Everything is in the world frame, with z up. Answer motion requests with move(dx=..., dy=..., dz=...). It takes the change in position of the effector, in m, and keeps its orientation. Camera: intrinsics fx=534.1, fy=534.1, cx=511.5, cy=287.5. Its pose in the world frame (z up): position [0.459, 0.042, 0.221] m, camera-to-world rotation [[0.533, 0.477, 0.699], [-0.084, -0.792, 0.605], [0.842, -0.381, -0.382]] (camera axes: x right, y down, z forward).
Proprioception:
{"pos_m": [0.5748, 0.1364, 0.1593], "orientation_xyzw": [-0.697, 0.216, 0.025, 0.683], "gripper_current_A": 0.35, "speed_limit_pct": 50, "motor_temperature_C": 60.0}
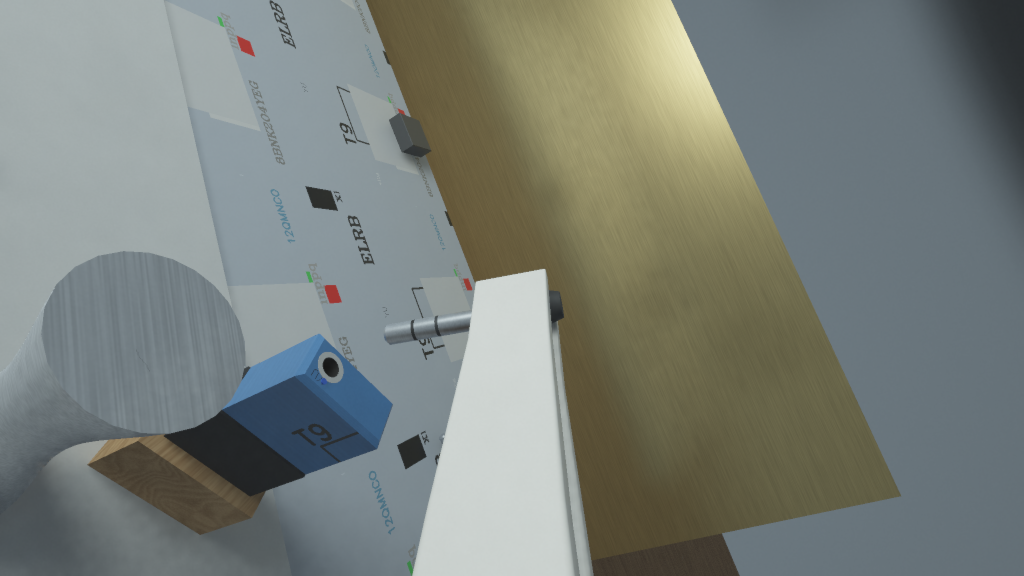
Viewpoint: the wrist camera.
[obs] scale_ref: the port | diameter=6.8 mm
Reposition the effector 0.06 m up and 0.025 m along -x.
move(dx=-0.0250, dy=0.0000, dz=0.0600)
